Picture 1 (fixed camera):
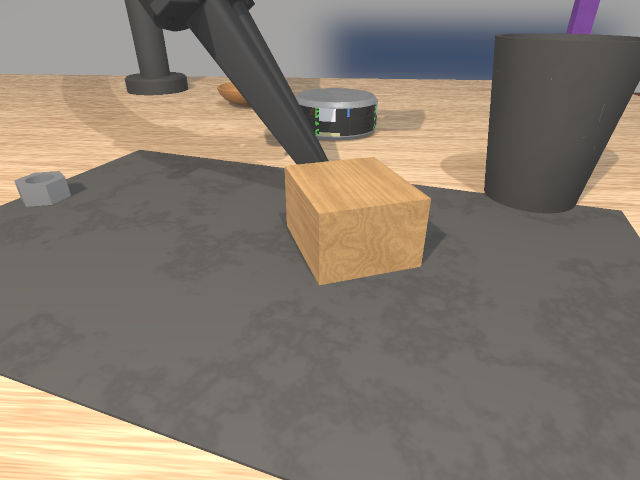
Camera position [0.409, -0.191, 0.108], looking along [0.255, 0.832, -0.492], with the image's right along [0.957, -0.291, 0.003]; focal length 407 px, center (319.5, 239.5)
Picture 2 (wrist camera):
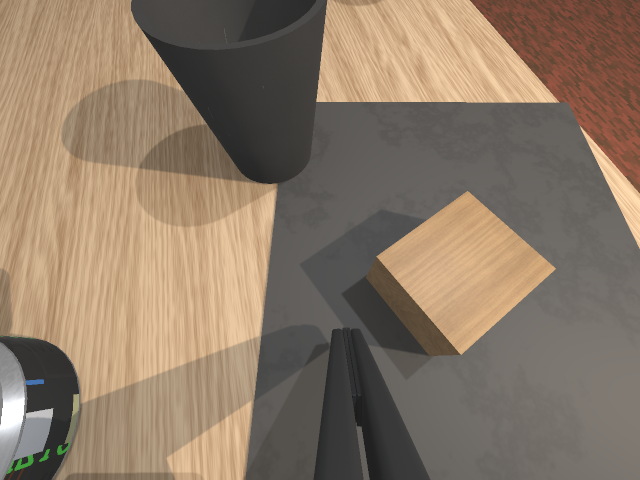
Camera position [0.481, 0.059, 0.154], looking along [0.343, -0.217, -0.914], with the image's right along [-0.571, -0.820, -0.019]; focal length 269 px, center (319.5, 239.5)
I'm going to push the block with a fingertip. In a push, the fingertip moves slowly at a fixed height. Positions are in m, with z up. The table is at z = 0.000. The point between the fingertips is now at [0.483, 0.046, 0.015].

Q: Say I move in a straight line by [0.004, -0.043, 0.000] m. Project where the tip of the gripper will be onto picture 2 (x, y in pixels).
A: [407, 281]

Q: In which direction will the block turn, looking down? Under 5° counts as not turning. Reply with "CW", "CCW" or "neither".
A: CW
